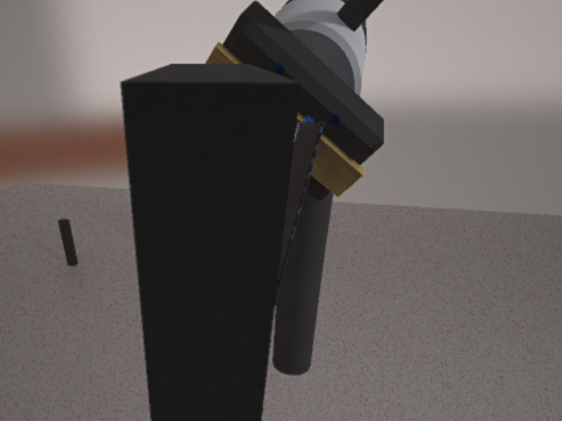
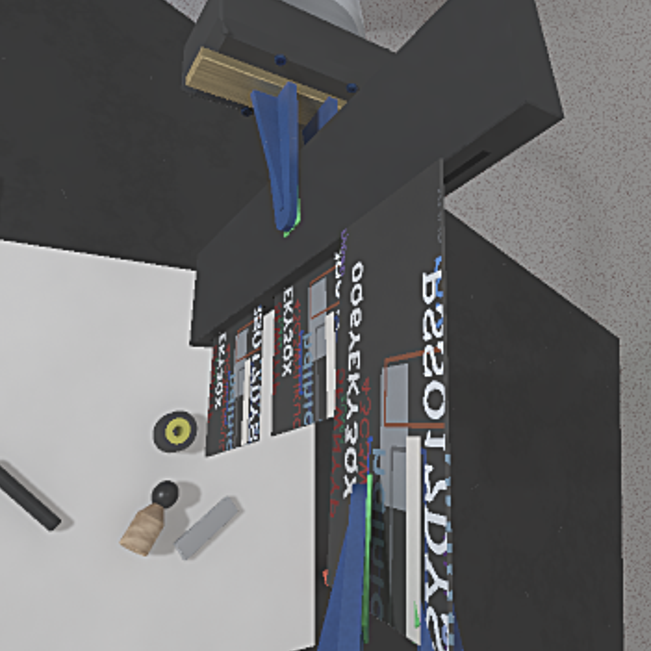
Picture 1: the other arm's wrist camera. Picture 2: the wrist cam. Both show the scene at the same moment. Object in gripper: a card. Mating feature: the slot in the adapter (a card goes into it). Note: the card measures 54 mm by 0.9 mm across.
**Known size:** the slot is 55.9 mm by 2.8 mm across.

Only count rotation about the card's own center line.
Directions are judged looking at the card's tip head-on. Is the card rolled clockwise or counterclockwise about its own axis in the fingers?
counterclockwise
